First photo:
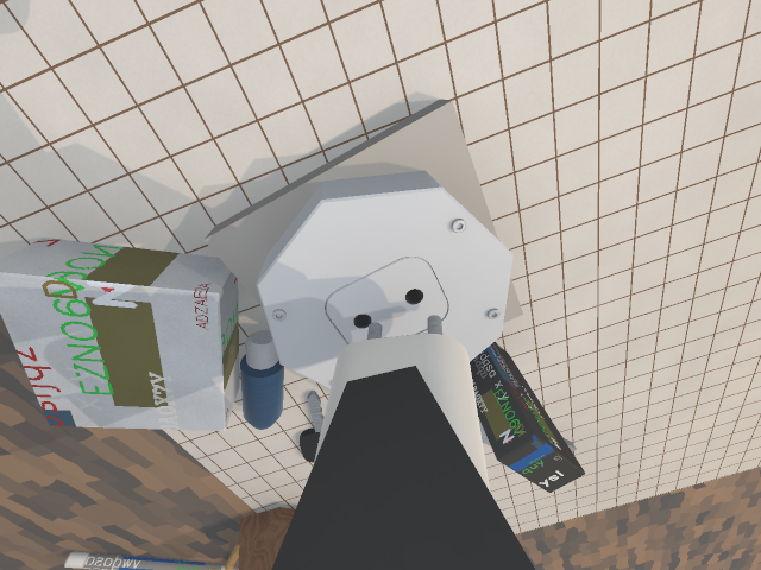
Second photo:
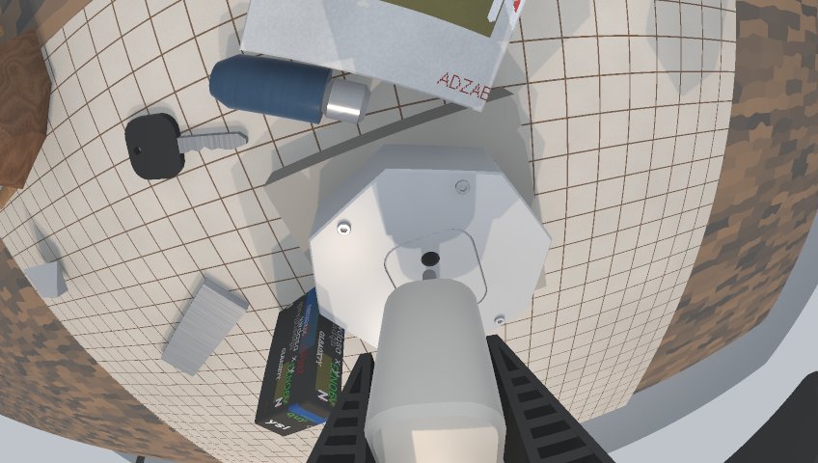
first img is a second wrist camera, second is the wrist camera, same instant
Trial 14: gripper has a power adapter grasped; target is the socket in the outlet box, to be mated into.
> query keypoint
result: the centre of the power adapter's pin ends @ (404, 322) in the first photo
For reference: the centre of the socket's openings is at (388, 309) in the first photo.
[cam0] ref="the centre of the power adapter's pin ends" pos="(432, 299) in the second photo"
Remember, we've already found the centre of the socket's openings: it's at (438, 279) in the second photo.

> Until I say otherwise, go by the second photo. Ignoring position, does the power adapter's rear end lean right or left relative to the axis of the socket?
Left
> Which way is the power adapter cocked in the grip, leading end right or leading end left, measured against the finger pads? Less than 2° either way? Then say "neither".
Right
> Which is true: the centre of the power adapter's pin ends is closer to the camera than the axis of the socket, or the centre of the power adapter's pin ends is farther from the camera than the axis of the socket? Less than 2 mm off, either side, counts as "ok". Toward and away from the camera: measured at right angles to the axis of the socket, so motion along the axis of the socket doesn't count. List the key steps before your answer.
The second photo: leading end at (432, 299), socket at (438, 279)
The first photo: leading end at (404, 322), socket at (388, 309)
Let g be the gap along the axis, d the offset away from the second photo's camera, and s the offset to the right in the second photo
s ≈ -3.4 mm
In the second photo it looks 6.0 mm out along the axis: 0.68 g + 0.74 d + 0.02 s = 6.0
In the first photo it looks 4.1 mm across the axis (right is positive): 0.99 d - 0.11 s = 4.1
Solving: g = 4.8 mm, d = 3.8 mm
Final answer: Farther
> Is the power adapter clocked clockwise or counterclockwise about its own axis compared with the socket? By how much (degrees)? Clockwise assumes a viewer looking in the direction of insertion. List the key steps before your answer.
Across its leading end, its midline runs from (426, 299) to (438, 298)
Matched to the socket, that would run from (426, 301) to (438, 297)
So it's rolled about 12° clockwise
Final answer: Clockwise, 12°
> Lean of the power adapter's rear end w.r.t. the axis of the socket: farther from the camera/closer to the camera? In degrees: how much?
Closer, 13°
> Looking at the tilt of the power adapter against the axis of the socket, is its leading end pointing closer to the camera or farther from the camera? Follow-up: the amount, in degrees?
Farther, 13°
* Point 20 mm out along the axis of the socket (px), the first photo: (398, 350)
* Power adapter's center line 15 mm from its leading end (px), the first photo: (403, 359)
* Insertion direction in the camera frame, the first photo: [-0.10, -0.51, 0.86]
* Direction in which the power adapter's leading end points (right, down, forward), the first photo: [0.09, -0.62, 0.78]
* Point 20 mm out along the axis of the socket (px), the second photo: (448, 323)
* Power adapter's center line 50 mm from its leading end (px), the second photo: (437, 420)
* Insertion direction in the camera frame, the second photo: [-0.08, -0.55, 0.83]
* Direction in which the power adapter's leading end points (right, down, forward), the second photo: [0.03, -0.37, 0.93]
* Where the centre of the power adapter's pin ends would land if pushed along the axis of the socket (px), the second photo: (430, 289)
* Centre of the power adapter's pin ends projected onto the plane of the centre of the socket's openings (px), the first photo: (401, 313)
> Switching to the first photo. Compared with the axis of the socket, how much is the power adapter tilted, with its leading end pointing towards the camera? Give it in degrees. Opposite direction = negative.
5
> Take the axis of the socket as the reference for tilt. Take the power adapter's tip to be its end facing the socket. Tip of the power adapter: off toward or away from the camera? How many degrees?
Toward, 5°
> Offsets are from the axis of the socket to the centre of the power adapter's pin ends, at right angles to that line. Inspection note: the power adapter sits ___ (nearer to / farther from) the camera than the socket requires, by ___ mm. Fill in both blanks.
Farther from, 3.1 mm
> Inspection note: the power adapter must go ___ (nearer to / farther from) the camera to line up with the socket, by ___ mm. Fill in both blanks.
Nearer to, 3.1 mm
